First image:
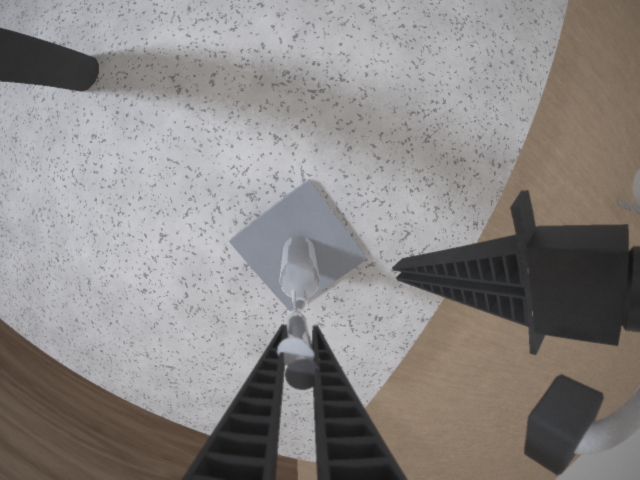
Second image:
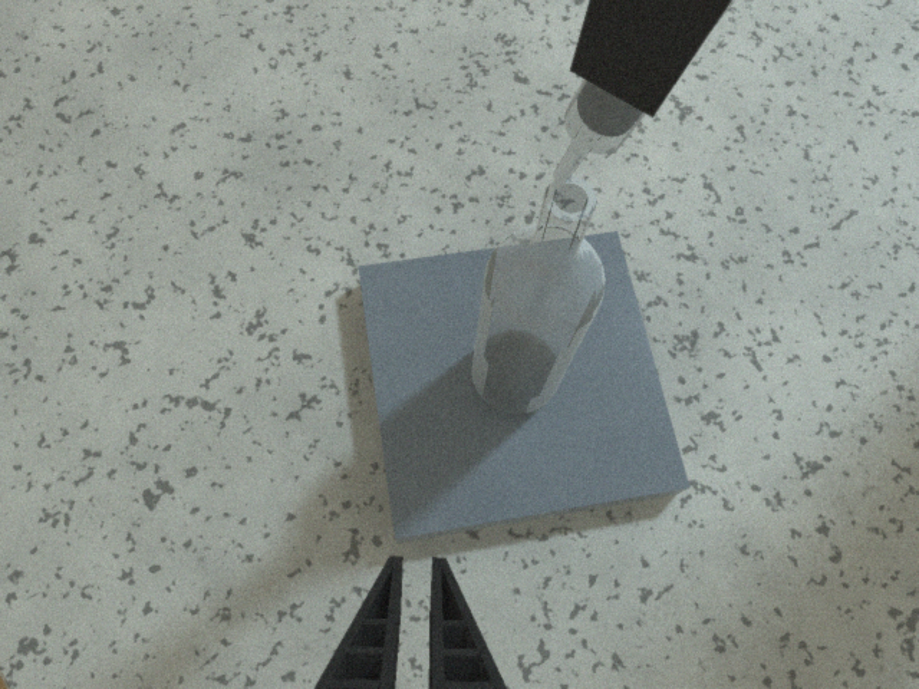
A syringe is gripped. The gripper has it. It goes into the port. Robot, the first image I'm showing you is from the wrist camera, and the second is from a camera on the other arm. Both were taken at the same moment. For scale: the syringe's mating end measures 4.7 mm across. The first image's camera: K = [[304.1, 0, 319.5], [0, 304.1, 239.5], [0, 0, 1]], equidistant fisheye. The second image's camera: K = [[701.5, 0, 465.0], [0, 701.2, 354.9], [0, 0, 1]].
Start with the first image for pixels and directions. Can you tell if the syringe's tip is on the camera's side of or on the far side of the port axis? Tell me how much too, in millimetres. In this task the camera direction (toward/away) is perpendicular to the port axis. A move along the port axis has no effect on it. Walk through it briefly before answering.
The first image: tip at x=294, y=310, port at x=300, y=304
The second image: tip at x=561, y=175, port at x=570, y=198
Let g be the gap along the axis, d the offset away from the first image's camera, and s the offset to the right in the first image
s ≈ -4.1 mm
In the first image it looks 4.1 mm out along the axis: 0.49 g + 0.87 d + 0.02 s = 4.1
In the second image it looks -3.7 mm across the axis (right is positive): -0.99 d - 0.16 s = -3.7
Solving: g = 0.7 mm, d = 4.4 mm
Answer: Far side, 4.4 mm
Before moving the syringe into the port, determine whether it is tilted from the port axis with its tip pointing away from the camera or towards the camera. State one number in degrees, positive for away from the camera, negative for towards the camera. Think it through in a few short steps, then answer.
If it were straight, the syringe would be seen about 30° from end-on
It's seen about 19° from end-on
Its rear end leans 30 - 19 = 11° towards the camera, so its tip points away from the camera
Answer: 11
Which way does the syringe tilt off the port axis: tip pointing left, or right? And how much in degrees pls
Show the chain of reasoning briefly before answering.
Tip at x=294, y=310
50 mm back along its center line: x=298, y=338
If it were straight, that would be at x=295, y=352
The difference has a component of 3.6 px right
At about 1.71 px/mm, that's 3.6 / 1.71 = 2.1 mm
Its rear end leans asin(2.1 / 50) = 2° that way, so its tip points left
Answer: Left, 2 degrees
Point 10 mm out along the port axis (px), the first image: x=300, y=311
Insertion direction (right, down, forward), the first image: [-0.07, -0.29, 0.95]
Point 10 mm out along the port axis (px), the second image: x=579, y=172
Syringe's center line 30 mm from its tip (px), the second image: x=611, y=101
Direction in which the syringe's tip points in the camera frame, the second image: [-0.19, 0.23, 0.96]
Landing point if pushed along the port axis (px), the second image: x=560, y=177
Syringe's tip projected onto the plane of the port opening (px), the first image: x=294, y=310
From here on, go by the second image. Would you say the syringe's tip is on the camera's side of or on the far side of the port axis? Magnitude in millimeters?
Far side, 4.9 mm
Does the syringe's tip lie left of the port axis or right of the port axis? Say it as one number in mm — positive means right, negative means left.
-3.6
